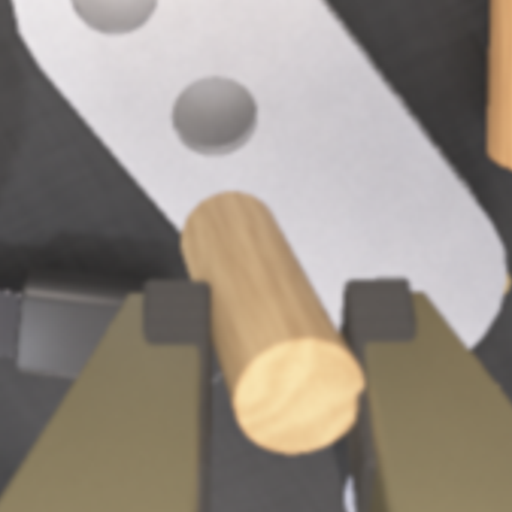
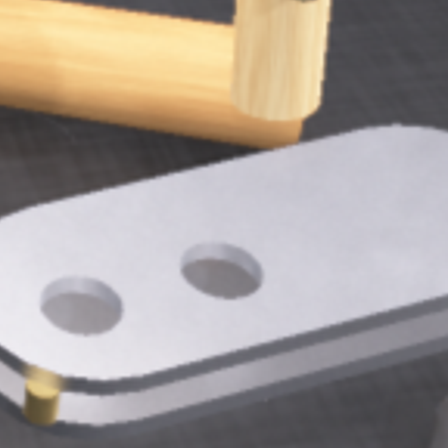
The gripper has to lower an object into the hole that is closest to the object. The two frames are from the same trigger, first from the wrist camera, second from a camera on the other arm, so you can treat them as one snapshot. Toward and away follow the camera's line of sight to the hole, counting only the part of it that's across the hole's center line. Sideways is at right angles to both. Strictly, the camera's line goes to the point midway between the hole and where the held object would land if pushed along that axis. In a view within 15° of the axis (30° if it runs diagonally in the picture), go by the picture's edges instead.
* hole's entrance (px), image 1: (215, 116)
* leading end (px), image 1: (229, 236)
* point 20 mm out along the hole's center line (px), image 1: (223, 173)
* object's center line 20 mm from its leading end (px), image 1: (259, 305)
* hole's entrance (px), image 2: (221, 269)
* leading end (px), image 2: (274, 98)
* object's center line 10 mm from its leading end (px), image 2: (279, 33)
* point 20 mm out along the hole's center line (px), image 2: (241, 168)
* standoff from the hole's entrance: 0.0332 m
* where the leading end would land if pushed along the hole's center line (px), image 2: (237, 273)
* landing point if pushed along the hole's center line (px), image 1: (214, 131)

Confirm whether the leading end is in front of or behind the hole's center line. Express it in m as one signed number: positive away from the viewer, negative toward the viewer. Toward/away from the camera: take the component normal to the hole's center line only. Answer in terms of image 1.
0.0022

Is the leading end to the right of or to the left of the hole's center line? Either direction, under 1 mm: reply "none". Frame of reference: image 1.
none

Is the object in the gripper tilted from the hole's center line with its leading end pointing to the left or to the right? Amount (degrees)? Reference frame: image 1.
5.6° left

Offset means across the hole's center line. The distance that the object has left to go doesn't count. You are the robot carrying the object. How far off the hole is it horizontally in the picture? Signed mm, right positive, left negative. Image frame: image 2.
+2.3 mm

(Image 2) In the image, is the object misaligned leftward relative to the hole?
No

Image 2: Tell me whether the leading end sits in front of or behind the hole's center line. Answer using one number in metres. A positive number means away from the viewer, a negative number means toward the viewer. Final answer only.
0.0000

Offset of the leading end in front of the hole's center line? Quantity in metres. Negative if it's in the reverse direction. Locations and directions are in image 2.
0.0000
